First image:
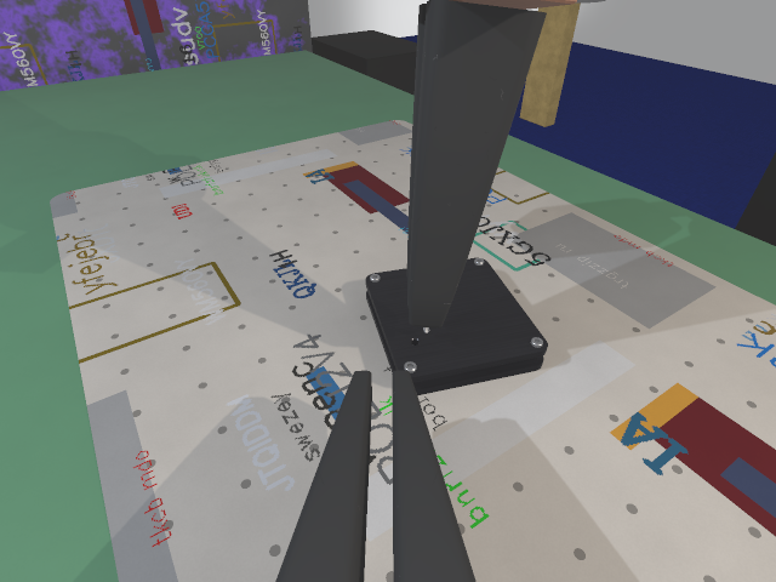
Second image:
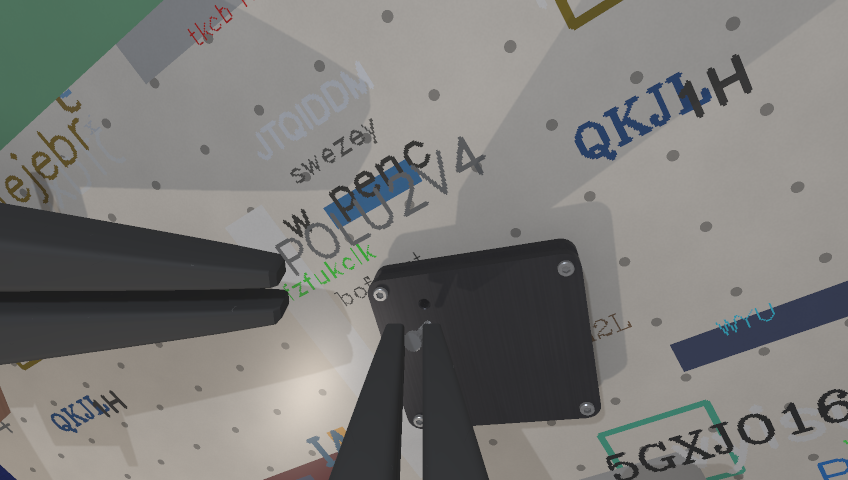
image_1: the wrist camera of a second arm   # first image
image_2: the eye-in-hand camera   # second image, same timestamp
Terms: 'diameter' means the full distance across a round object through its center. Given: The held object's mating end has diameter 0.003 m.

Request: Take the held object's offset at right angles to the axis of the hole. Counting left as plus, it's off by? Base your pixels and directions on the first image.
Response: -5 mm

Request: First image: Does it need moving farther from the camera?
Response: No.
